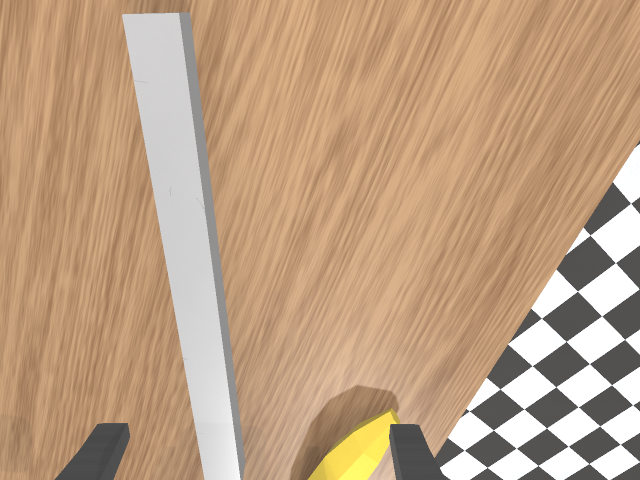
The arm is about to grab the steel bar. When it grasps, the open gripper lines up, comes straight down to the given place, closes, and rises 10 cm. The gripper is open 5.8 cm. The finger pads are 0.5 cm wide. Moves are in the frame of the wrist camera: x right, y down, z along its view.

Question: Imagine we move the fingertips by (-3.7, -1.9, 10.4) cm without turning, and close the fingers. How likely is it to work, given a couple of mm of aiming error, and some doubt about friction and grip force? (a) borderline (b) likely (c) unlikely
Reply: b

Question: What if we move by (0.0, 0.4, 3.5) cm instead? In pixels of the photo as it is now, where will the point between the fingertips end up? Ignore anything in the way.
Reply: (274, 396)

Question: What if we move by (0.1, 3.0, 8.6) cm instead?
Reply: (287, 422)

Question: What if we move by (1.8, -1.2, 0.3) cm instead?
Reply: (341, 374)

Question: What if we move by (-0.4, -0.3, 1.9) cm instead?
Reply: (253, 389)

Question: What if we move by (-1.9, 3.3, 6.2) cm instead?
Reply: (227, 456)

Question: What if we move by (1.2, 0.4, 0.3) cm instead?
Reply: (315, 441)
